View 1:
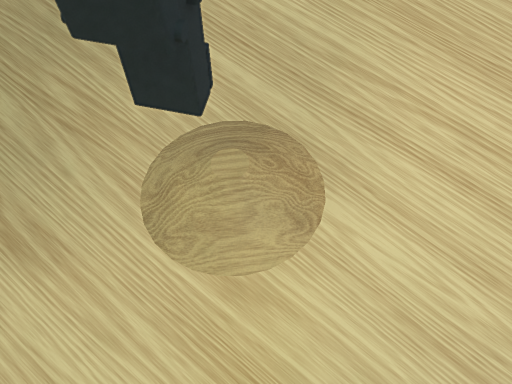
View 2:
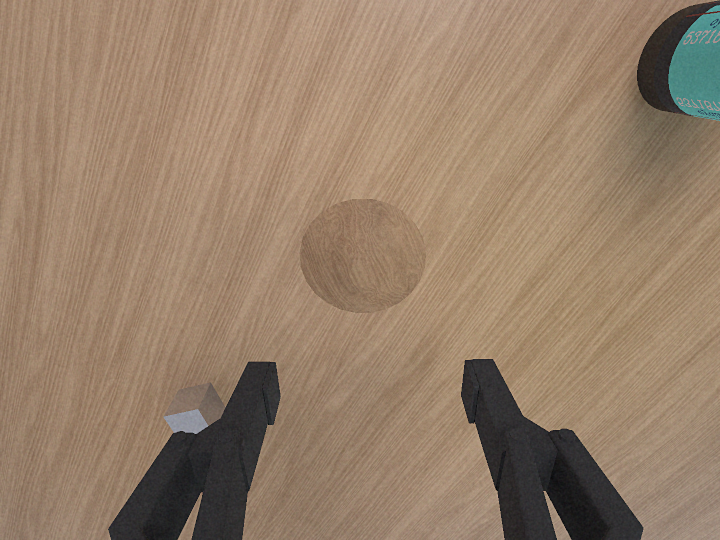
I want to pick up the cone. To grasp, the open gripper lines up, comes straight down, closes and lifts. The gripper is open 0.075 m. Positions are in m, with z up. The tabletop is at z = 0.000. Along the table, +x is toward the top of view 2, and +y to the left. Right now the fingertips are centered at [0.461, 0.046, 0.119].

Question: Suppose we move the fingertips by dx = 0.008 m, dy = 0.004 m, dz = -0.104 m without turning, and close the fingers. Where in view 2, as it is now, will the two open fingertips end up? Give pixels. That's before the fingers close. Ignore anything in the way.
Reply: [302, 255] and [422, 253]

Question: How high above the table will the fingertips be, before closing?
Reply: 0.015 m

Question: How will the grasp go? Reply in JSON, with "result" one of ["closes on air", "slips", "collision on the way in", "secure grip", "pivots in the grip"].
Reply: {"result": "slips"}
